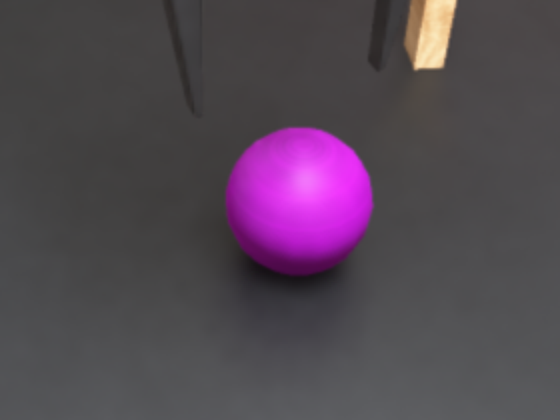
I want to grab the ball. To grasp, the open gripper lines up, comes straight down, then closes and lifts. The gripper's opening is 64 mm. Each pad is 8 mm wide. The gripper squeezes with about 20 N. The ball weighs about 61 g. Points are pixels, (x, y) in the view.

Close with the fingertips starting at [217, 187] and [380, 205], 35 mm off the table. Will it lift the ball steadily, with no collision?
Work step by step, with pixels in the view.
Way in: clear.
The fingers overlap it by 23 mm from their tips.
Width at the pads: 55 mm
Once gripped, the pads press on it about 15° from head-on.
Weight: about 61 g
Center of mass: [298, 201], 4 mm horizontally from the middle of where it's gripped
The pads can hold that.
Answer: Yes.
